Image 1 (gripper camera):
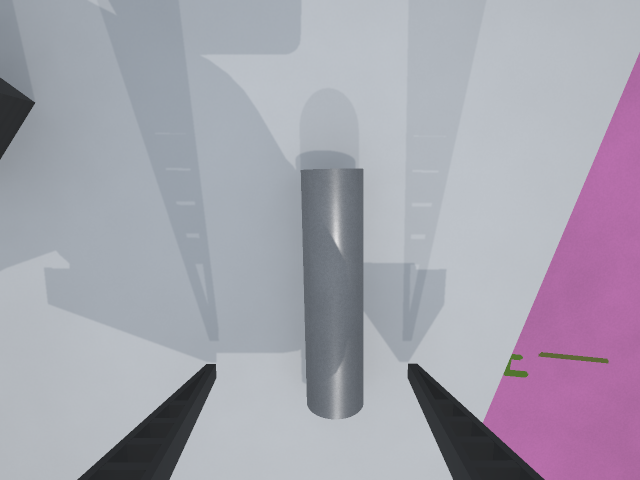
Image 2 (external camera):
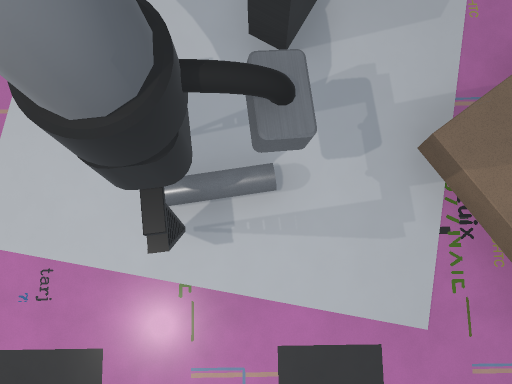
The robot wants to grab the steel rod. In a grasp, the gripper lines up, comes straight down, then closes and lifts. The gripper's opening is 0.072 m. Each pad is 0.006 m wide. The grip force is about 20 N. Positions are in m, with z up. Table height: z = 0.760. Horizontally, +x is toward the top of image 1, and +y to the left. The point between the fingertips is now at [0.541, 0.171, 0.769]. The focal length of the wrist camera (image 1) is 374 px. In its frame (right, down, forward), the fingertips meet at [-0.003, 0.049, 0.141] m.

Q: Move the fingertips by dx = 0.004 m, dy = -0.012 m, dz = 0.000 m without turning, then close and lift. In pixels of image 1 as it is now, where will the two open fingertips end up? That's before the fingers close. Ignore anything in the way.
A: [248, 360] and [439, 359]

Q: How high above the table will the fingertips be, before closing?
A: 0.008 m

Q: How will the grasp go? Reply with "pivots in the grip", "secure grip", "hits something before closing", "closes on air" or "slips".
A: secure grip
